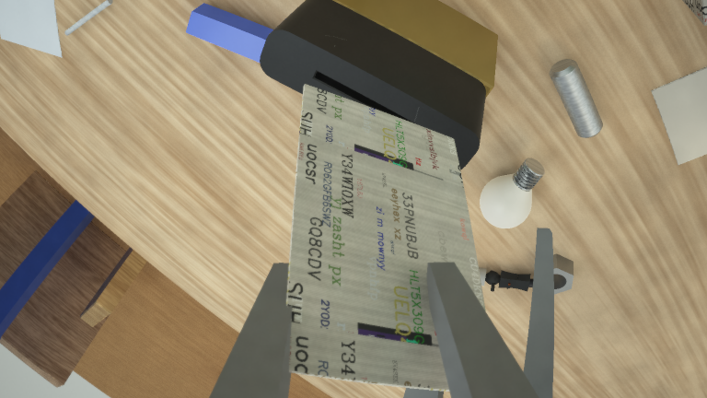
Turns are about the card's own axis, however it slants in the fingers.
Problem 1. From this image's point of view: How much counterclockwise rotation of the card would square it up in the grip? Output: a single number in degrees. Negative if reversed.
25.2
